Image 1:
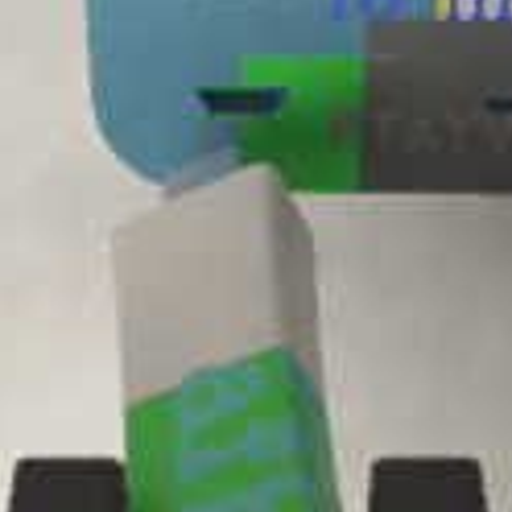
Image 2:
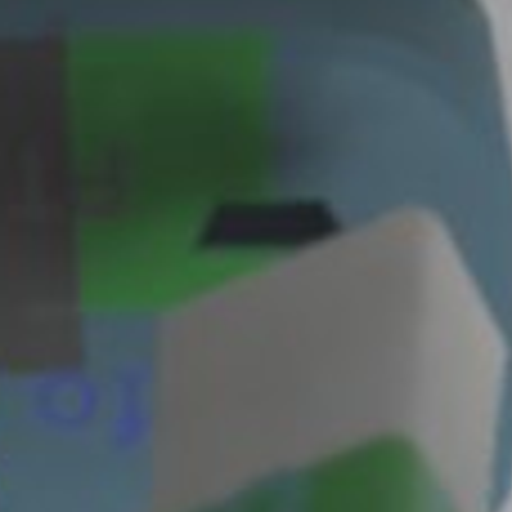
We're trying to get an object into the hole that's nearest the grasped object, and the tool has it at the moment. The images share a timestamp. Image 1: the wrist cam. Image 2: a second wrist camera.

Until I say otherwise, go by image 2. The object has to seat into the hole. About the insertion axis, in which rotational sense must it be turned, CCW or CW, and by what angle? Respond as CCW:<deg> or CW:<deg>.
CW:25.1

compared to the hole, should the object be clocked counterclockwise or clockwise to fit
clockwise

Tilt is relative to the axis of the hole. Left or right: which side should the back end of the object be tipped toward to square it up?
Right

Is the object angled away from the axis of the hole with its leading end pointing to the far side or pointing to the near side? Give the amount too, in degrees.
near side, 0.1°

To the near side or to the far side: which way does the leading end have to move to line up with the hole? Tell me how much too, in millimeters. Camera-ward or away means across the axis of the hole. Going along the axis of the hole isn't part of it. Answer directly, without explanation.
far side, 2.1 mm

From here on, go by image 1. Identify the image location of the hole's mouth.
x=244, y=103

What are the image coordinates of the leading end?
x=203, y=166

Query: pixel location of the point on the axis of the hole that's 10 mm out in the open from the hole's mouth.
x=247, y=159

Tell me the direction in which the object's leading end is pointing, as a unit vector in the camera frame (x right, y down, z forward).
[-0.07, -0.75, 0.66]

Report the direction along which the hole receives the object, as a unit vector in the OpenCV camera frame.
[-0.03, -0.75, 0.66]

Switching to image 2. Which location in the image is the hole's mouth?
x=270, y=226

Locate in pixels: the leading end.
x=338, y=249

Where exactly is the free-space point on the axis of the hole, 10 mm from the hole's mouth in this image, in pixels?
x=268, y=300

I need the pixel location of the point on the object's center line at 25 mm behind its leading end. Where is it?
x=320, y=467

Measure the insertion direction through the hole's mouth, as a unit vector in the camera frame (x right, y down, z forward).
[0.01, -0.41, 0.91]

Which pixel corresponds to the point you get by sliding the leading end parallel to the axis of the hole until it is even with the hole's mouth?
x=337, y=193

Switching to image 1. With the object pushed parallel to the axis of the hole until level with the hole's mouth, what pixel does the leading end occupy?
x=203, y=122
